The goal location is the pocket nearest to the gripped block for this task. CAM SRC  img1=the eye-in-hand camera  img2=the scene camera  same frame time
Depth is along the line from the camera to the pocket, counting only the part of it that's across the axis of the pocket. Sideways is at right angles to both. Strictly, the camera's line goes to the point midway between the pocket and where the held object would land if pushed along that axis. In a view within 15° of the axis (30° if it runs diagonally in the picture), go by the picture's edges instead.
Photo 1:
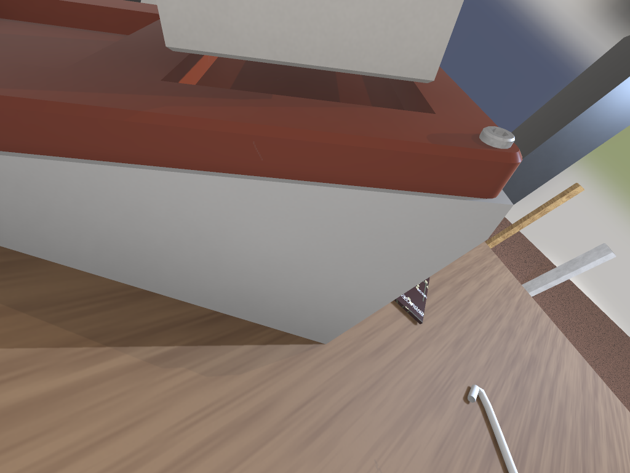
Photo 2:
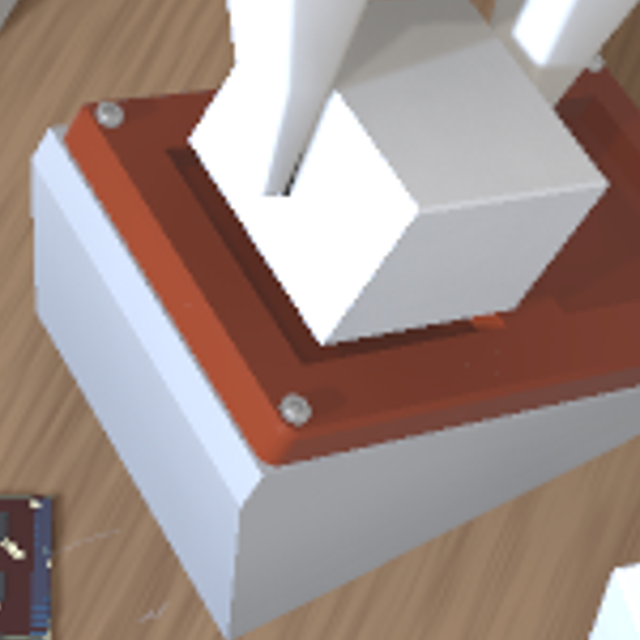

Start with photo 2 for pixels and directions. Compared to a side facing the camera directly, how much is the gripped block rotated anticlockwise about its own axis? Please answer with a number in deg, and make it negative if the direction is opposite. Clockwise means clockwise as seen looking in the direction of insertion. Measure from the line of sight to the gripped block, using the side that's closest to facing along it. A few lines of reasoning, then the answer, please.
Across its leading end, its midline runs from x=286, y=134 to x=416, y=325
Square to the camera, that would run from x=246, y=154 to x=454, y=301
So it's rolled about 32° clockwise
=> -32
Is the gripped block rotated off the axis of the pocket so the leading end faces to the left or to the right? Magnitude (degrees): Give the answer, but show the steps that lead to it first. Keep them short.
Leading end at x=349, y=227
30 mm back along its center line: x=417, y=131
If it were straight, that would be at x=416, y=131
The difference has a component of 0.2 px to the right
At about 5.0 px/mm, that's 0.2 / 5.0 = 0.0 mm
Its rear end leans asin(0.0 / 30) = 0° that way
=> 0°
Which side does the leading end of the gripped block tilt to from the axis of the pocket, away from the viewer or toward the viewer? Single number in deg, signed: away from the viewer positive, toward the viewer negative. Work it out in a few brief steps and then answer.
Leading end at x=349, y=227
30 mm back along its center line: x=417, y=131
If it were straight, that would be at x=416, y=131
The difference has a component of 0.2 px away from the viewer
At about 2.83 px/mm, that's 0.2 / 2.83 = 0.1 mm
Its rear end leans asin(0.1 / 30) = 0° that way
=> 0
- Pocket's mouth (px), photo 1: x=306, y=58
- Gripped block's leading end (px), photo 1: x=307, y=37
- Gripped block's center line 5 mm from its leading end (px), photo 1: x=308, y=14
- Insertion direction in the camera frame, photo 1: [-0.12, 0.70, 0.70]
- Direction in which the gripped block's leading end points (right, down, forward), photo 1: [-0.11, 0.70, 0.70]
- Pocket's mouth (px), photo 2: x=335, y=237
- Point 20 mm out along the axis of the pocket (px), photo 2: x=379, y=174
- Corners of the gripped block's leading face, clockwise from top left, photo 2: x=192, y=145, x=375, y=123, x=506, y=309, x=320, y=343
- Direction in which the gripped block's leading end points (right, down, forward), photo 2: [-0.40, 0.73, 0.56]
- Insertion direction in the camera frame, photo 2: [-0.40, 0.73, 0.56]
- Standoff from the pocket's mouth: 4.7 mm
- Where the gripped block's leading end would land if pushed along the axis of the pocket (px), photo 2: x=339, y=242
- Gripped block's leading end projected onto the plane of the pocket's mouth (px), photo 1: x=305, y=57
